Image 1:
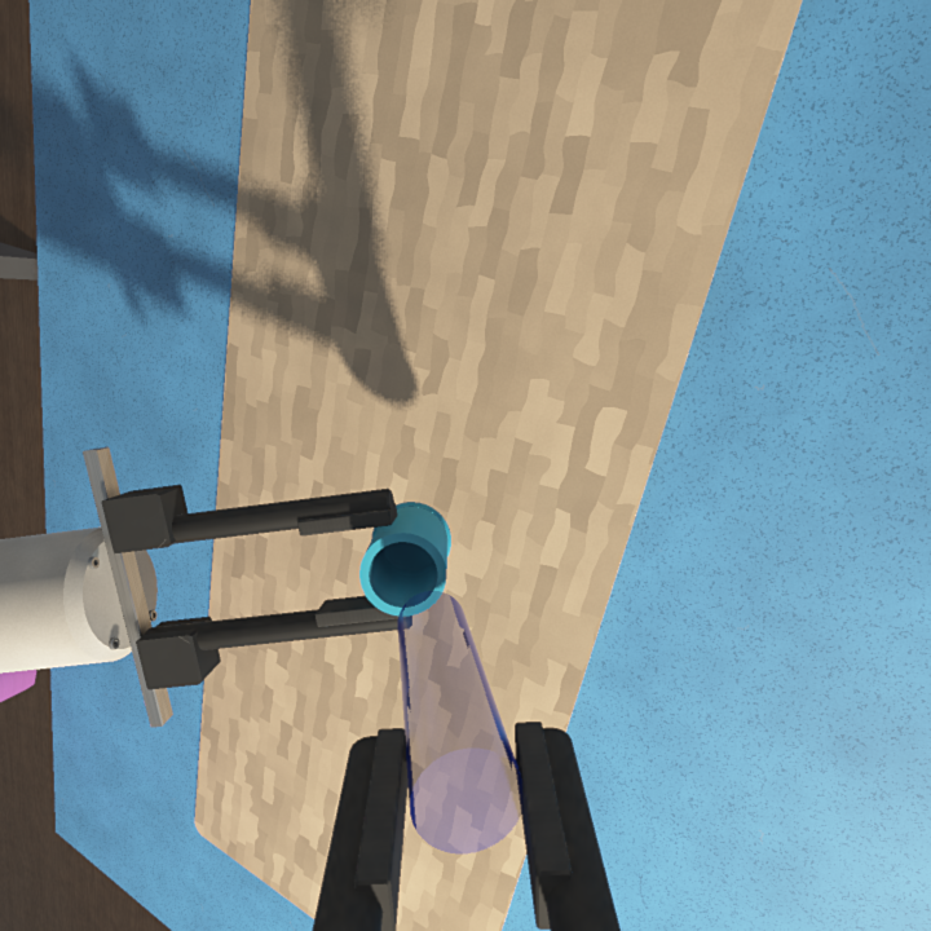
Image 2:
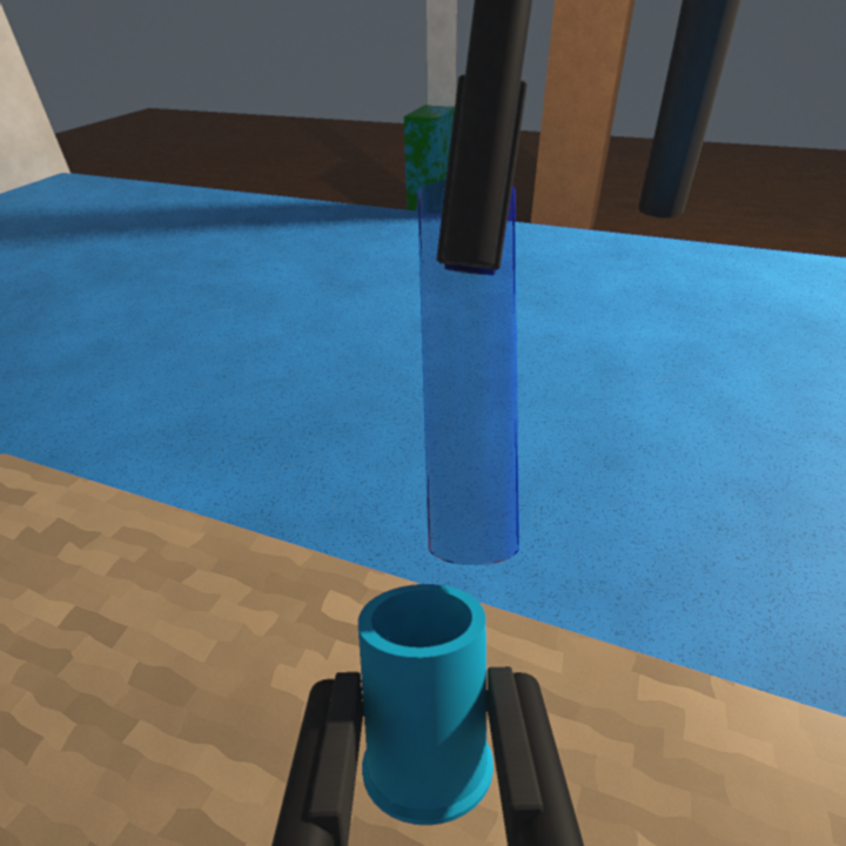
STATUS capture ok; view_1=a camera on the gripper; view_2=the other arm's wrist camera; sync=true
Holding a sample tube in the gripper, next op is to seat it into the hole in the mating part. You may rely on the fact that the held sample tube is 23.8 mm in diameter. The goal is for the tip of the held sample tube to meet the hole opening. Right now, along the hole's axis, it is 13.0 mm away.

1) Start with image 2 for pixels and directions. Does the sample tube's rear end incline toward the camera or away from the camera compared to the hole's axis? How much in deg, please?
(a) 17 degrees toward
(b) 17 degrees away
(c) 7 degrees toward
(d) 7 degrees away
d
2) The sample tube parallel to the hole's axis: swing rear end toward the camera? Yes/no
Yes
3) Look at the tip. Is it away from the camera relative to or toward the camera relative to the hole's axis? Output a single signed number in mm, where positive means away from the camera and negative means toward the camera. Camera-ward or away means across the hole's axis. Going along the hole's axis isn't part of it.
9
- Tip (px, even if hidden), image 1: [431, 622]
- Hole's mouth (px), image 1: [403, 575]
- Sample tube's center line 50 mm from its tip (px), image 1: [446, 697]
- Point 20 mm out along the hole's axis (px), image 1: [398, 595]
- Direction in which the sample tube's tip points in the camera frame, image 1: [-0.14, -0.15, 0.98]
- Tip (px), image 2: [473, 550]
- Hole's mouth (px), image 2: [421, 616]
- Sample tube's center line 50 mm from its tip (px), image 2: [469, 358]
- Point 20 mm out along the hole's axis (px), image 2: [418, 542]
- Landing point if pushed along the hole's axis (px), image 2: [474, 595]
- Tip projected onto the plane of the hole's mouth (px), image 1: [432, 607]
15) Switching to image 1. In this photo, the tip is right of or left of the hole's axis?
Right
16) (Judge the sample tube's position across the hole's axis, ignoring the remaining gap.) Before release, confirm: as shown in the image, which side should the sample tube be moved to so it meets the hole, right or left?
Left
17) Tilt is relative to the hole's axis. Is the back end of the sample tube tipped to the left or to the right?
right
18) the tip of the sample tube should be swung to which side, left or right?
right
